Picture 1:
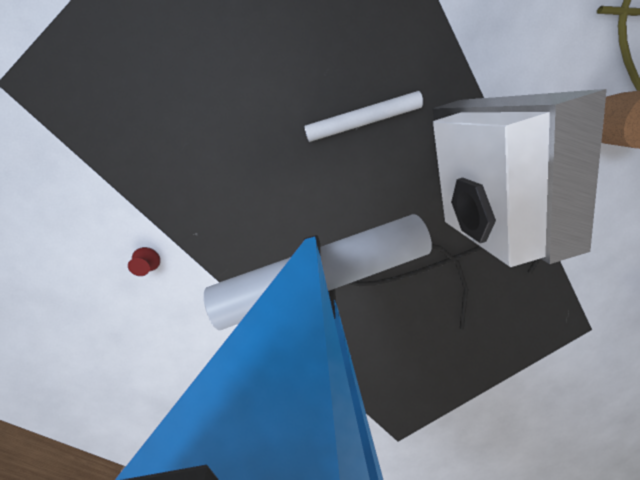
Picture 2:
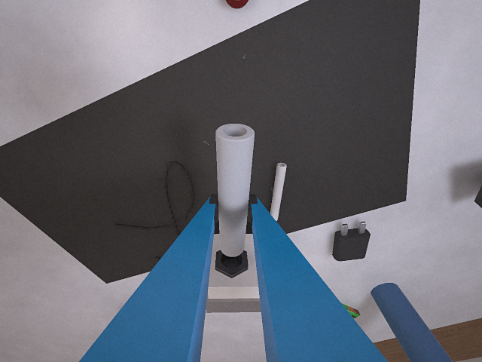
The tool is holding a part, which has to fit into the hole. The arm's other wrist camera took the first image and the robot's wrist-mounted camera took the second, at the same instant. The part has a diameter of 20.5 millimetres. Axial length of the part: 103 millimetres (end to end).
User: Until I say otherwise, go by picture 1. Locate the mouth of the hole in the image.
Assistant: (467, 211)

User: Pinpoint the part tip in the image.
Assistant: (419, 234)

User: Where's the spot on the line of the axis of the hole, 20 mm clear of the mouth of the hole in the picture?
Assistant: (429, 222)

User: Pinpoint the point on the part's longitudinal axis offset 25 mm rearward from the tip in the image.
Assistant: (371, 251)

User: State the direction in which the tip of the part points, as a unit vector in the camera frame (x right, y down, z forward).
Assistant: [0.94, -0.33, 0.09]

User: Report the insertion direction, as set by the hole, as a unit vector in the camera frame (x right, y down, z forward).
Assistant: [0.96, -0.29, -0.02]

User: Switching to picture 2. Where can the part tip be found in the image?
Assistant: (232, 245)

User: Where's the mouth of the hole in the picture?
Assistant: (231, 259)

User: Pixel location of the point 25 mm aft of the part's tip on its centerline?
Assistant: (232, 226)

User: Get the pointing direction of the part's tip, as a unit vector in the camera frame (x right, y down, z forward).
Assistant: [-0.02, 0.78, 0.63]

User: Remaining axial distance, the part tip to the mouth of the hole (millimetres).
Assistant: 29 mm

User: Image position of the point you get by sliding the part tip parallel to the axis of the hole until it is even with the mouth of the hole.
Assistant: (232, 267)

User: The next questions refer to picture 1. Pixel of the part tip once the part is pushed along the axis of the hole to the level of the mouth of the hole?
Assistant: (478, 216)

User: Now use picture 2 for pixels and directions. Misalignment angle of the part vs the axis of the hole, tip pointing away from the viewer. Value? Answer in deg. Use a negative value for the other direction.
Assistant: 7

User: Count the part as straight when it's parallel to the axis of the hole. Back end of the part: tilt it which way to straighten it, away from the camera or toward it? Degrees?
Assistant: Away from the camera, 7°

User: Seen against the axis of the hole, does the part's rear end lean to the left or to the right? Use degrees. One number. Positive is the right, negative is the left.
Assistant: 1

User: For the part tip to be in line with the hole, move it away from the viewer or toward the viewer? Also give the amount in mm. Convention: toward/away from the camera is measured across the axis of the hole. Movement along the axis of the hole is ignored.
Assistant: 10 mm away

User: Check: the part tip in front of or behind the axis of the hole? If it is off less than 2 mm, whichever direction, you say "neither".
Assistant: In front

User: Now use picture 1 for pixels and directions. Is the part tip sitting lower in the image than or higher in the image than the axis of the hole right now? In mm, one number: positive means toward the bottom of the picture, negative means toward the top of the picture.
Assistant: 4

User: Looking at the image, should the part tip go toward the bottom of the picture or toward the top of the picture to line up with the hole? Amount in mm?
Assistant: 4 mm up
